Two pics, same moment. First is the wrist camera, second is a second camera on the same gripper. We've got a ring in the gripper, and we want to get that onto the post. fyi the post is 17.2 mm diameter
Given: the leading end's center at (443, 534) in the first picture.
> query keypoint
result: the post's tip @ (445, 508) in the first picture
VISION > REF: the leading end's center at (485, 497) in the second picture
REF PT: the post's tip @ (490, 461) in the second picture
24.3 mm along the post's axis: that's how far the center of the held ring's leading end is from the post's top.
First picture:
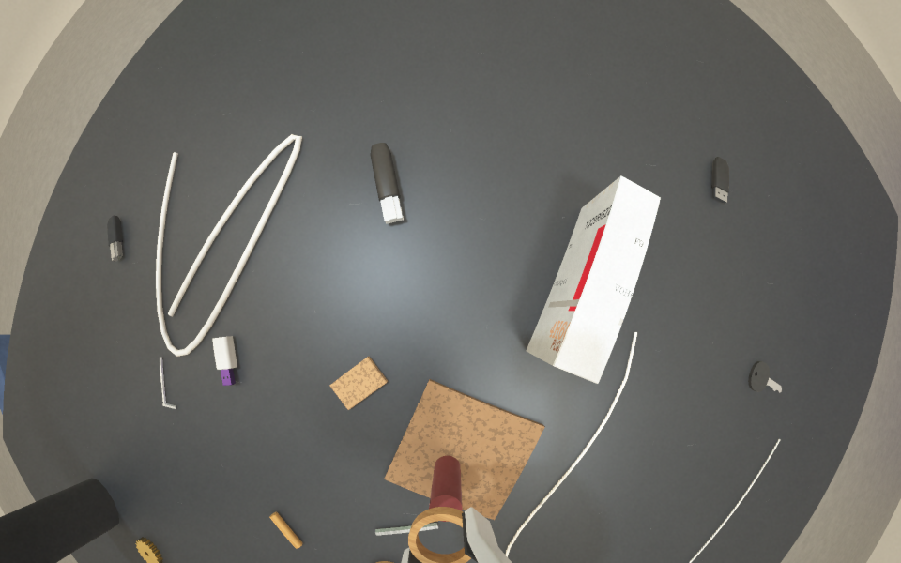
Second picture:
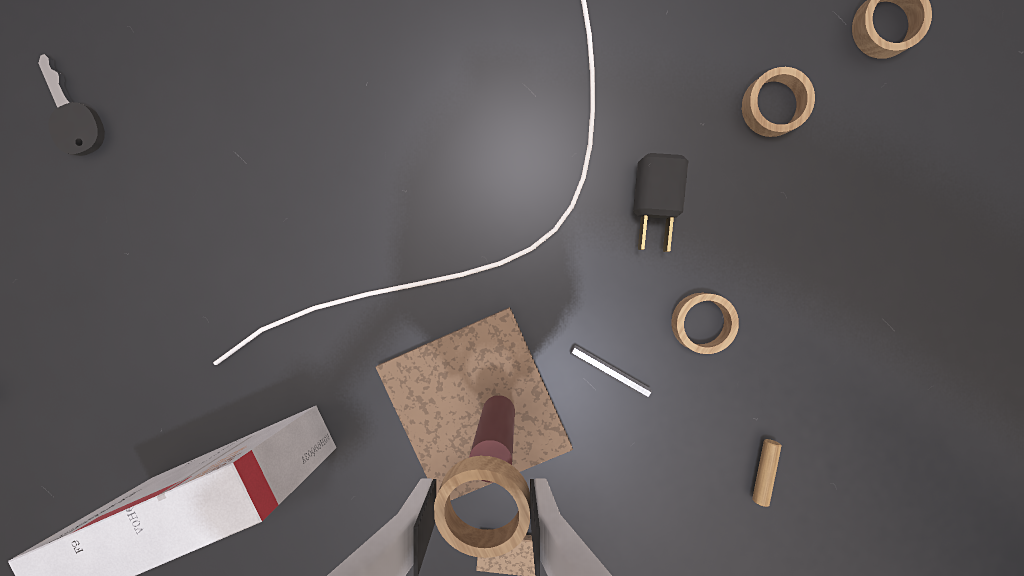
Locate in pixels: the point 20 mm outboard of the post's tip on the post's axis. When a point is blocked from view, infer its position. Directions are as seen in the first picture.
(444, 529)
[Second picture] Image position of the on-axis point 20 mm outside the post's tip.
(485, 489)
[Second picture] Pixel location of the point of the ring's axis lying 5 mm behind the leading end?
(482, 507)
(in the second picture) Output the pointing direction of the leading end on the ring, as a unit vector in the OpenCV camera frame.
[0.08, -0.15, 0.99]
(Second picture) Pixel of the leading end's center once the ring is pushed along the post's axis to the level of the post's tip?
(490, 462)
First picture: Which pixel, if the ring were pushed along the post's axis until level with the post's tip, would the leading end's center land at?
(445, 508)
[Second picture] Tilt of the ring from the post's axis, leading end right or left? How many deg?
Right, 2°
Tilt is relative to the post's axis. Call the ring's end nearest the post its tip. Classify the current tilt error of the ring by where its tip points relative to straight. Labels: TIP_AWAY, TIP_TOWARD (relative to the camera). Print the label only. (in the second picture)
TIP_TOWARD
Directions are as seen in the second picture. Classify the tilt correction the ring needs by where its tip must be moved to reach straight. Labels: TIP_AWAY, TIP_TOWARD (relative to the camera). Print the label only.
TIP_AWAY
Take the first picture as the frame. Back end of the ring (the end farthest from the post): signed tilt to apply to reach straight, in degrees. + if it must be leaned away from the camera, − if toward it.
5°
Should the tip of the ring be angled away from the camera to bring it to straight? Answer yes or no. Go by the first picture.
no
